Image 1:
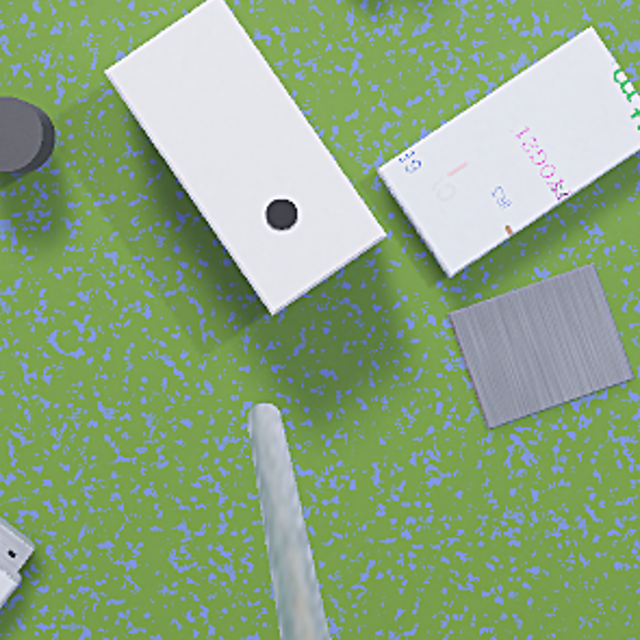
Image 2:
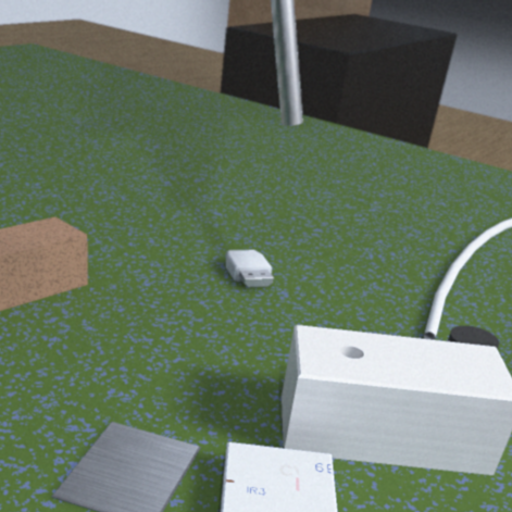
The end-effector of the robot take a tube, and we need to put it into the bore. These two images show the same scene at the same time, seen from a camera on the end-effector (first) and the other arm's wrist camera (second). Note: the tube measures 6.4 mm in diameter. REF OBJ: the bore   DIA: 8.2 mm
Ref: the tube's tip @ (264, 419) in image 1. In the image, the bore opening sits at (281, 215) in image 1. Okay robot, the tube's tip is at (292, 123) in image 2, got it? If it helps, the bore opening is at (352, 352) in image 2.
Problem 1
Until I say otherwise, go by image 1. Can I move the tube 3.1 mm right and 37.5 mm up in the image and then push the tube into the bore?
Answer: No. Tilt the tube's rear end 5 degrees left and 13 degrees up in the image, pivoting on its tip. Then make that move, and guide it straight in.
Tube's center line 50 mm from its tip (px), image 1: (289, 553)
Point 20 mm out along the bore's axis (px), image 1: (281, 215)
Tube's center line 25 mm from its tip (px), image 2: (284, 31)
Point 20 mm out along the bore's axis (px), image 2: (364, 297)
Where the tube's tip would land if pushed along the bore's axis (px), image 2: (264, 309)
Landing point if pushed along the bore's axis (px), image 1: (268, 372)
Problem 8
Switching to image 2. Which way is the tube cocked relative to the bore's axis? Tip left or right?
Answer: Right
